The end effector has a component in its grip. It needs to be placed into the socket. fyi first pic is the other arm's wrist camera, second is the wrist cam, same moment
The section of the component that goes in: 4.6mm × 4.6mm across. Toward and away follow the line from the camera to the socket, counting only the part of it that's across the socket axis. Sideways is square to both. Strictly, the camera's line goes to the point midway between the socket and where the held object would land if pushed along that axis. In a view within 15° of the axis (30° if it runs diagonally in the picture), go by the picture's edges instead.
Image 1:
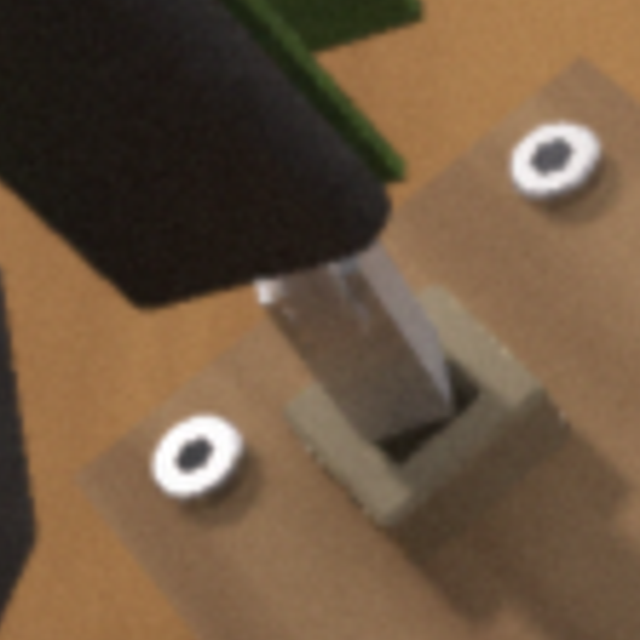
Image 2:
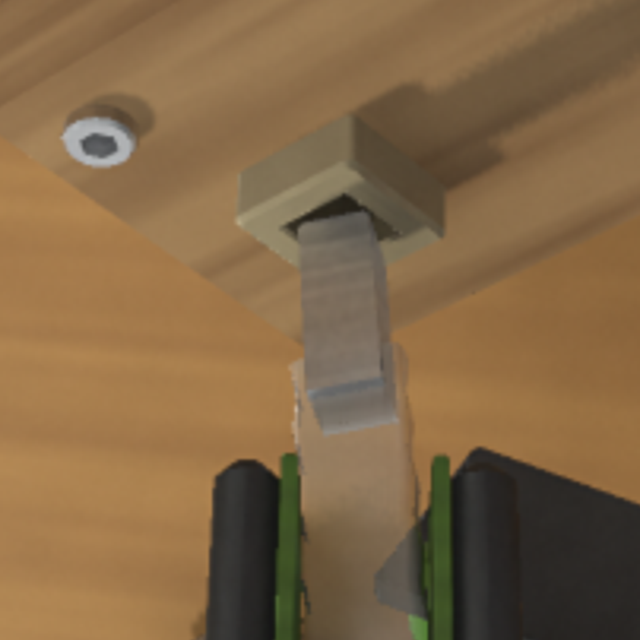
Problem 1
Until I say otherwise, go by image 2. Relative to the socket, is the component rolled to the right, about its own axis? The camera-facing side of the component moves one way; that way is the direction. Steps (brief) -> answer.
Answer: Across its leading end, its midline runs from (311, 242) to (370, 230)
Matched to the socket, that would run from (318, 250) to (364, 222)
So it's rolled about 26° to the right
So: Yes
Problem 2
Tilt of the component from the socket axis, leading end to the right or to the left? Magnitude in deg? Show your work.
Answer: Leading end at (341, 236)
20 mm back along its center line: (358, 504)
If it were straight, that would be at (337, 516)
The difference has a component of 21.6 px to the right
At about 17.56 px/mm, that's 21.6 / 17.56 = 1.2 mm
Its rear end leans asin(1.2 / 20) = 3° that way, so its leading end points to the left
So: Left, 3°
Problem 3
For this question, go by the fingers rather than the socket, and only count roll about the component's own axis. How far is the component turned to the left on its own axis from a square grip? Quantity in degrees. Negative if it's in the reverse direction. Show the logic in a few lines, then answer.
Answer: Across its leading end, its midline runs from (311, 242) to (370, 230)
Square in the fingers, that would run from (311, 237) to (371, 235)
So it's rolled about 14° to the left
So: 14
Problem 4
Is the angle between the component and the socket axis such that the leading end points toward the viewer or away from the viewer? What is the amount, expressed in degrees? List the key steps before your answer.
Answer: If it were straight, the component would be seen about 52° from end-on
It's seen about 49° from end-on
Its rear end leans 52 - 49 = 3° toward the viewer, so its leading end points away from the viewer
So: Away, 3°
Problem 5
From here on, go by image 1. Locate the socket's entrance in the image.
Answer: (408, 398)
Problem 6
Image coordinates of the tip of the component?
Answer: (405, 394)
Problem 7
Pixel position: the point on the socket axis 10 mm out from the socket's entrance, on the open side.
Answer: (321, 278)
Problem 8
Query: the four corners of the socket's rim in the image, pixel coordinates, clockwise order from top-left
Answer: (337, 403), (421, 333), (481, 392), (395, 465)
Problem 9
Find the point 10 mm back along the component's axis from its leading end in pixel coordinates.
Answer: (329, 283)
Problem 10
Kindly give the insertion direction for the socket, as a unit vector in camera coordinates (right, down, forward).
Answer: [0.36, 0.54, 0.76]
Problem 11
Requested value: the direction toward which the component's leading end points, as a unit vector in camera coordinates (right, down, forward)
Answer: [0.30, 0.50, 0.81]
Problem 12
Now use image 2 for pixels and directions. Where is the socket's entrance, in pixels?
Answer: (340, 232)
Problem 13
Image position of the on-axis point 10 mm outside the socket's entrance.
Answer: (338, 364)
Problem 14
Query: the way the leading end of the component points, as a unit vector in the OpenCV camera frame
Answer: [-0.05, -0.65, 0.76]
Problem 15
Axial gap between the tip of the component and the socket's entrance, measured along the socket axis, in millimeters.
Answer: 0.4 mm
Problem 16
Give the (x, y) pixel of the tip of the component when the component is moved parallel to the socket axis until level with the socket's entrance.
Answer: (341, 231)
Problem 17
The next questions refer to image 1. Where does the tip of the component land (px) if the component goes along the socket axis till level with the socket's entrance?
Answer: (408, 398)
